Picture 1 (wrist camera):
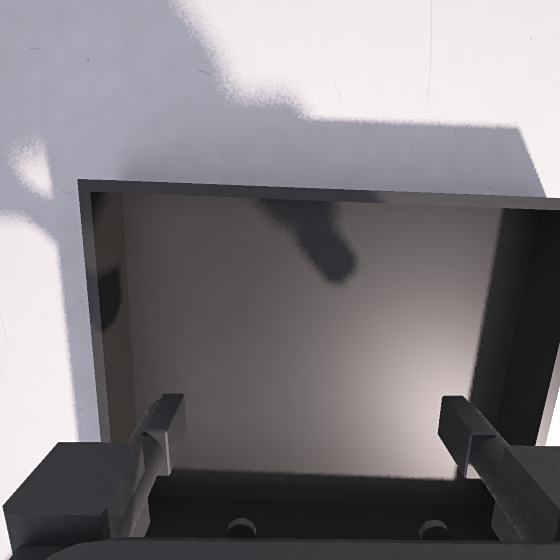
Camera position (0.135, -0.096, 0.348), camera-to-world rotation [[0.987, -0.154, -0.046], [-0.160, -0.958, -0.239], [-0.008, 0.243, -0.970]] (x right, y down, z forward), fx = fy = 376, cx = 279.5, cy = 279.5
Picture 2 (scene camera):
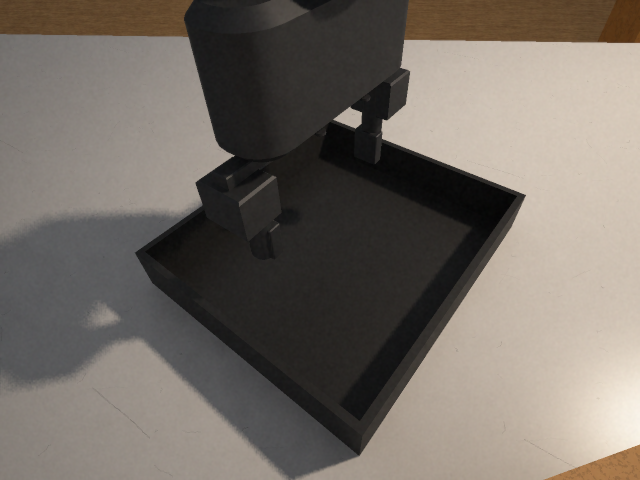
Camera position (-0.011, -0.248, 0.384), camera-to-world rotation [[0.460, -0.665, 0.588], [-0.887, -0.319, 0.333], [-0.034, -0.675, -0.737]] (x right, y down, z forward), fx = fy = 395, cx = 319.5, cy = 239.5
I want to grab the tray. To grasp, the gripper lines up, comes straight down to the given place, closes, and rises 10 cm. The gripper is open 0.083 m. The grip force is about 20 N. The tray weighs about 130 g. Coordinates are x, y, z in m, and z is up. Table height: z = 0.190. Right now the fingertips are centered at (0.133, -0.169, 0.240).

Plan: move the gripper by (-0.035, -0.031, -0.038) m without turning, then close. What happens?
A finger hits the tray on the way in.

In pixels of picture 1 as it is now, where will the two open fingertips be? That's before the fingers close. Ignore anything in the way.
(145, 434) and (329, 435)

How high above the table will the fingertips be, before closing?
0.012 m

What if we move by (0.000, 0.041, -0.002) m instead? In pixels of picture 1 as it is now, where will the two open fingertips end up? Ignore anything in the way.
(158, 294) and (428, 296)

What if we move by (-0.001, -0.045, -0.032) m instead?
(225, 460) and (413, 462)
